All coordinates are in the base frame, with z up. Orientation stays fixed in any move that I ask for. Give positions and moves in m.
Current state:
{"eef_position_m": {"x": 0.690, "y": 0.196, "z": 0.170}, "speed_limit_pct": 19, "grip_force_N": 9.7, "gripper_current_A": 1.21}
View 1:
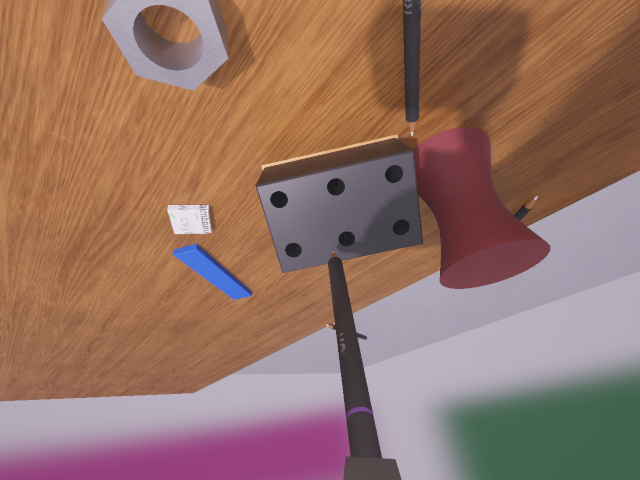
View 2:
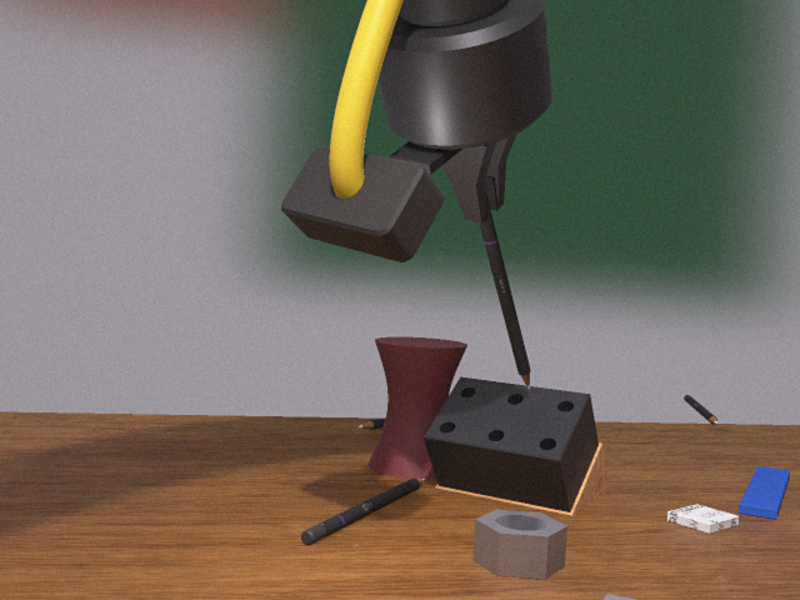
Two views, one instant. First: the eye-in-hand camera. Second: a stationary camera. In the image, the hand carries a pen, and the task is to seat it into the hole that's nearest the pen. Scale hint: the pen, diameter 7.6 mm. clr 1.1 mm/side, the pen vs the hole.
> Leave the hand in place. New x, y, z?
{"x": 0.690, "y": 0.196, "z": 0.170}
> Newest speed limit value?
19%
